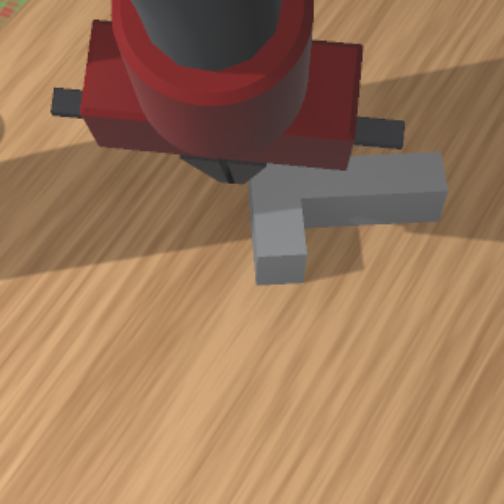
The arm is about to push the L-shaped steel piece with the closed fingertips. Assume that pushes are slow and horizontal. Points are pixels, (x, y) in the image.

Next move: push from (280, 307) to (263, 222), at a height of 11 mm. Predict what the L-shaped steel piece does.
It slides, and turns clockwise by about 25° (seen from above).

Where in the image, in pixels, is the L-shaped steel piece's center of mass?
(329, 203)
